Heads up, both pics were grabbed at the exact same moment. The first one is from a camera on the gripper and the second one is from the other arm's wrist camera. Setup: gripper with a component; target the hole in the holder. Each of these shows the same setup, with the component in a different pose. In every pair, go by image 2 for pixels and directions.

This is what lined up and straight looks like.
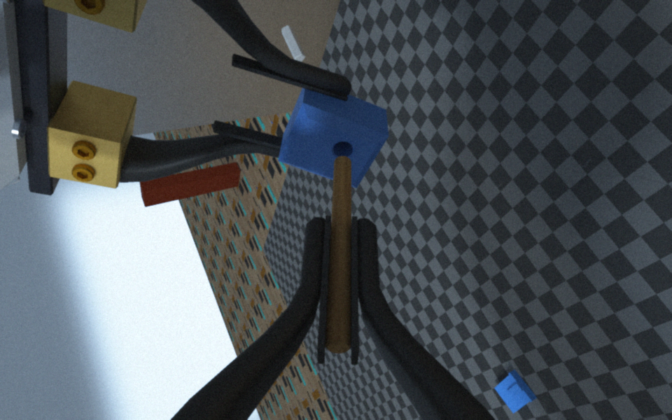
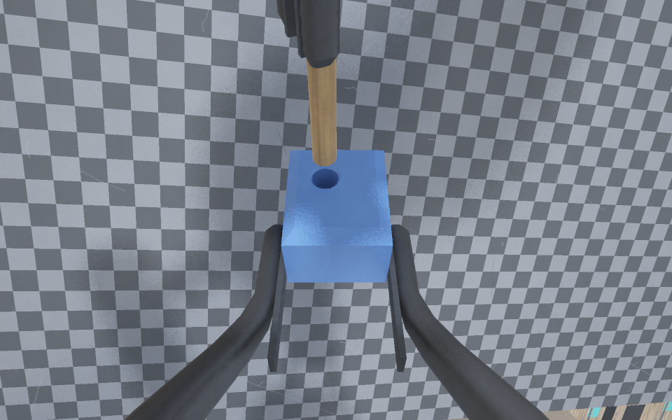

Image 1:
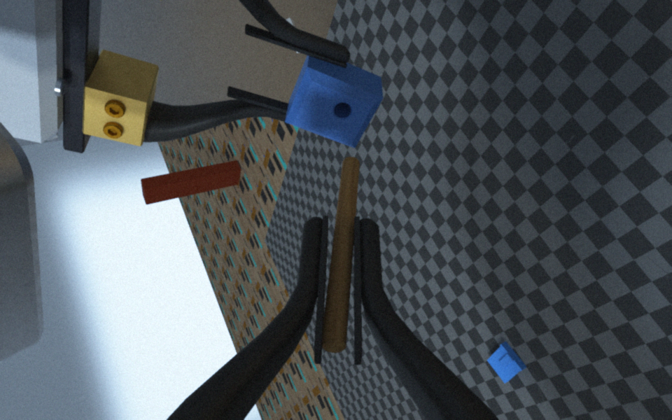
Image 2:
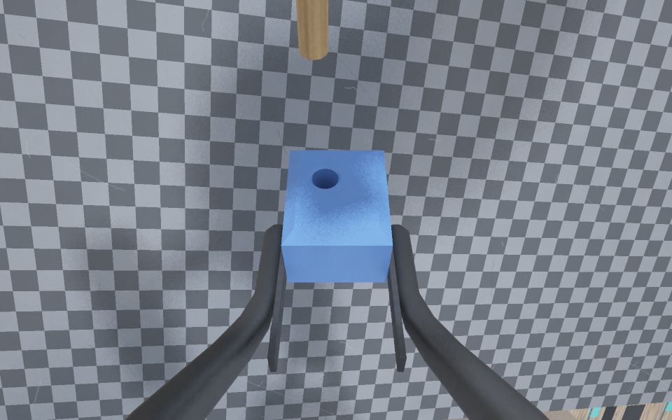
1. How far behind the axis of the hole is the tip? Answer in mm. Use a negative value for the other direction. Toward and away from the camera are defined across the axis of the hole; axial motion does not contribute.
2.4
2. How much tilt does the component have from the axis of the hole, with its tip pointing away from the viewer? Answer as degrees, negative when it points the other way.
3
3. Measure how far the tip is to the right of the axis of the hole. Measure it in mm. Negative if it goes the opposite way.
-1.2
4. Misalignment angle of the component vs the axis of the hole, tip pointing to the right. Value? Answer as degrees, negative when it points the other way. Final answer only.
-1
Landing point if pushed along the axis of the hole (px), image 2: [319, 168]
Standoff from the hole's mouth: 26.2 mm

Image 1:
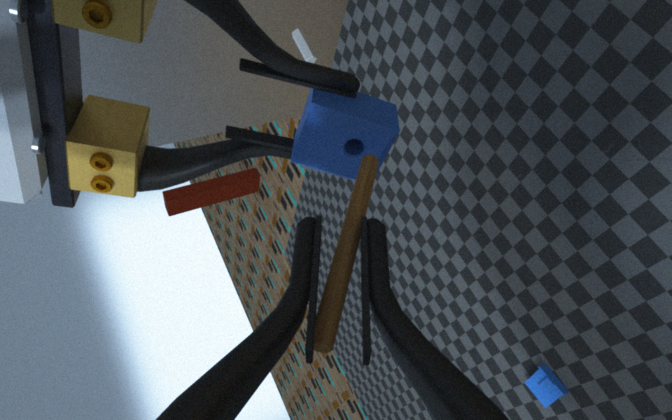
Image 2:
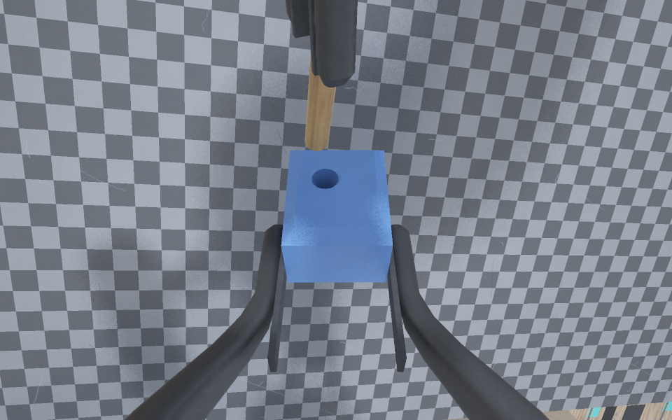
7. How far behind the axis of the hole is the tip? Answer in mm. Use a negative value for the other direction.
3.9
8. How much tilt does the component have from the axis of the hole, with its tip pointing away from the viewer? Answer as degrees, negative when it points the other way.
10
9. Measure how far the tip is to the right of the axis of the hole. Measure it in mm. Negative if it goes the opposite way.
-1.5
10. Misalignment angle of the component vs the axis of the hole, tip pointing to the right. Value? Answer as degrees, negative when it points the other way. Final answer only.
-5
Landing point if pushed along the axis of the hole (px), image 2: [317, 163]
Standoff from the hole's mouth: 5.7 mm
